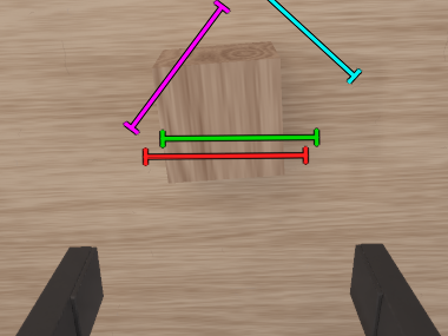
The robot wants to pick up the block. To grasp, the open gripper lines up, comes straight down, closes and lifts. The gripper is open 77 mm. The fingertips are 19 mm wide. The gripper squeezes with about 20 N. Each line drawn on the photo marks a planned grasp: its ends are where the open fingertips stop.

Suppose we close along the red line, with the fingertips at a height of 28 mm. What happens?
It's held firmly, and lifts cleanly.
